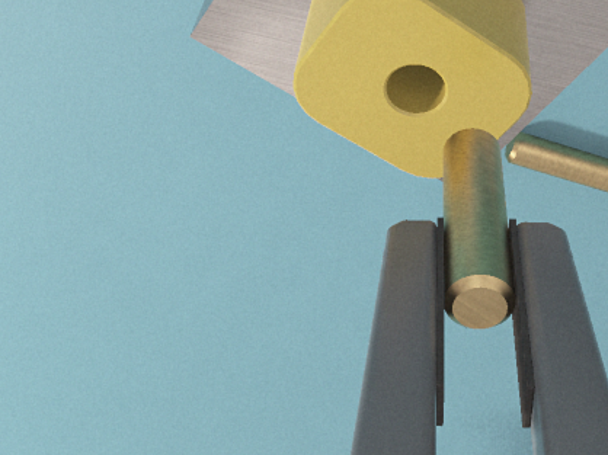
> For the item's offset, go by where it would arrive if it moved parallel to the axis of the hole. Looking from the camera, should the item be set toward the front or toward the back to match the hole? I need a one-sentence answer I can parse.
It should be set toward the front.

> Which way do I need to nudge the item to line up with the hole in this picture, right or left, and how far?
Left, 8.4 mm

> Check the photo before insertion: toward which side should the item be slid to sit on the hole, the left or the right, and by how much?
The left, 8.4 mm

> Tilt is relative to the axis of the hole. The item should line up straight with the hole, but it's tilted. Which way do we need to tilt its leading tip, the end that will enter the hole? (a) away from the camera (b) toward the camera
b

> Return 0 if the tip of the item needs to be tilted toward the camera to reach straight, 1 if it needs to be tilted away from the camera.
0
